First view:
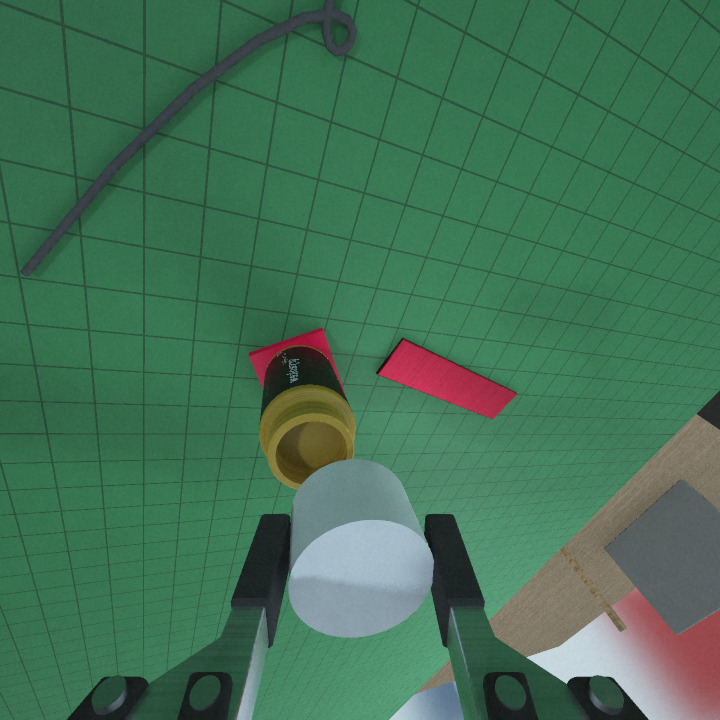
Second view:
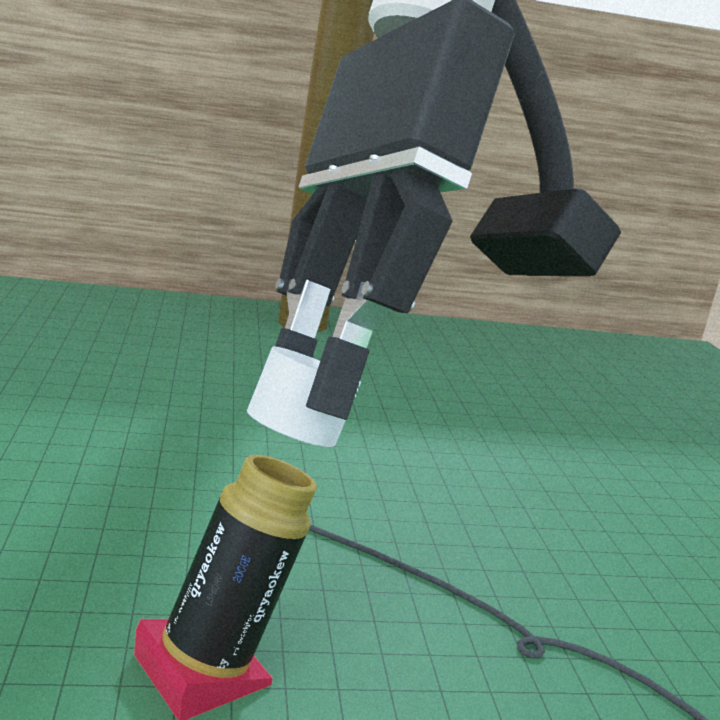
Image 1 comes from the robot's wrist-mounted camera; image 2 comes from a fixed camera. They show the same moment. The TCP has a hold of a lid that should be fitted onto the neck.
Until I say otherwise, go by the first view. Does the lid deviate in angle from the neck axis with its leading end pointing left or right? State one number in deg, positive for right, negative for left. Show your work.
Leading end at (349, 509)
20 mm back along its center line: (360, 564)
If it were straight, that would be at (364, 563)
The difference has a component of 4.4 px left
At about 4.08 px/mm, that's 4.4 / 4.08 = 1.1 mm
Its tail end leans asin(1.1 / 20) = 3° that way, so its leading end points right
Answer: 3
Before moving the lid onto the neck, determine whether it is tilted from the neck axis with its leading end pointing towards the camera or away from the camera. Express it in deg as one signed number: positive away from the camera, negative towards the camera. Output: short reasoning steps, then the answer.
If it were straight, the lid would be seen about 40° from end-on
It's seen about 39° from end-on
Its tail end leans 40 - 39 = 1° towards the camera, so its leading end points away from the camera
Answer: 1
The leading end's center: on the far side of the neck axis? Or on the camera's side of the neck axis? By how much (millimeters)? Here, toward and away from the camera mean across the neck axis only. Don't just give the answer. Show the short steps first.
The first view: leading end at (349, 509), neck at (312, 453)
The second view: leading end at (291, 427), neck at (282, 471)
Let g be the gap along the axis, d the offset away from the first view's camera, and s the offset to the right in the first view
s ≈ 7.8 mm
In the first view it looks 18.1 mm out along the axis: 0.52 g + 0.85 d - 0.05 s = 18.1
In the second view it looks 15.9 mm out along the axis: 0.96 g - 0.16 d - 0.23 s = 15.9
Solving: g = 20.0 mm, d = 9.5 mm
Answer: 9.5 mm to the far side
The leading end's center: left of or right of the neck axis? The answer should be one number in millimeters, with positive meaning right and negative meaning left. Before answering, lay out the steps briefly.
Leading end at (349, 509), neck at (312, 453)
Gap along the axis ≈ 20.0 mm
Pushed straight on, it lands at (339, 471)
Its miss has a component of 23.0 px right
Scale that way ≈ 2.94 px/mm
Offset = 23.0 / 2.94 = 7.8 mm
Answer: 7.8
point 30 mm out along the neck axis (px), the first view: (321, 514)
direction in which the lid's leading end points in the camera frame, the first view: [-0.15, -0.28, 0.95]
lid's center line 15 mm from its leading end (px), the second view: (306, 390)
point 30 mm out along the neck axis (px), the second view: (312, 401)
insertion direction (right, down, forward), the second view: [-0.39, 0.91, 0.12]
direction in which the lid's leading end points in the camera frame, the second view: [-0.38, 0.92, 0.07]
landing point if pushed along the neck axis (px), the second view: (270, 476)
